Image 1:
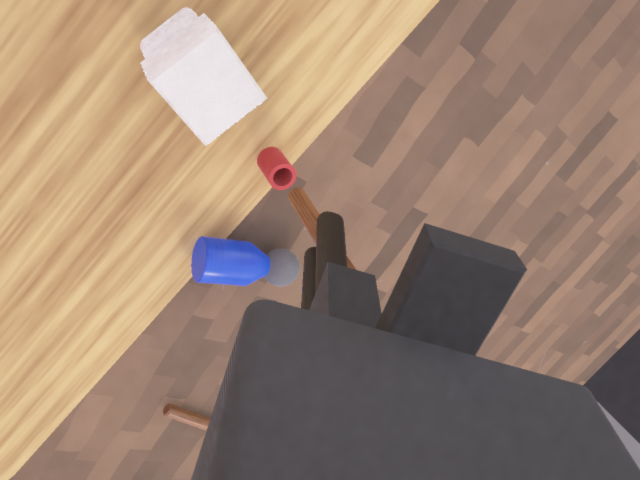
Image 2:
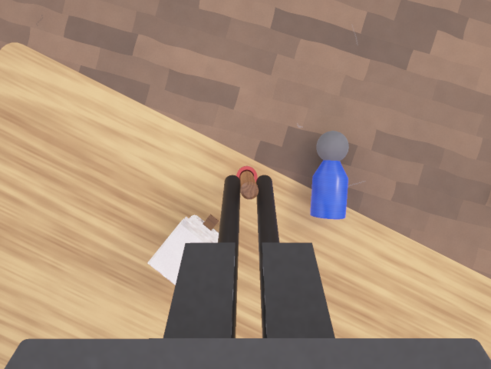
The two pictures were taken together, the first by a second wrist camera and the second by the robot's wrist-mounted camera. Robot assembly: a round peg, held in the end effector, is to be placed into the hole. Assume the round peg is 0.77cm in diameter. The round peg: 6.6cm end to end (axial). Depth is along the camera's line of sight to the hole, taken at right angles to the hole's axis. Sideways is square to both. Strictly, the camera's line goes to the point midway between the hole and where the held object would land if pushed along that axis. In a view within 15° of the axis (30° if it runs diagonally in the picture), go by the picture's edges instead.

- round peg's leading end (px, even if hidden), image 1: (295, 193)
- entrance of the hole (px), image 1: (282, 177)
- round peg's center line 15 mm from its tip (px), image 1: (306, 211)
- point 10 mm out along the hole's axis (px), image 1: (290, 187)
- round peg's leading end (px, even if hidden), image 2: (246, 177)
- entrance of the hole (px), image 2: (246, 177)
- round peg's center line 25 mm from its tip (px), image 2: (247, 181)
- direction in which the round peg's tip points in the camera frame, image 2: [-0.01, -0.10, 0.99]
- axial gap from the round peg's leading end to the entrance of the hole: 16.0 mm
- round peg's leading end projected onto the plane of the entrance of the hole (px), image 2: (246, 176)
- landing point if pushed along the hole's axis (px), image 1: (283, 177)
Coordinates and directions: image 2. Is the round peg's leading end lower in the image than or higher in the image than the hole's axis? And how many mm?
0.5 mm higher
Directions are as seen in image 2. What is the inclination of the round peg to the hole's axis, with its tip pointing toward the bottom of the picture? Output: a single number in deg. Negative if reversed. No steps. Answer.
-2
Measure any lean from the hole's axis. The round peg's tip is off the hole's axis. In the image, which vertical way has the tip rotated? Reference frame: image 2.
Up
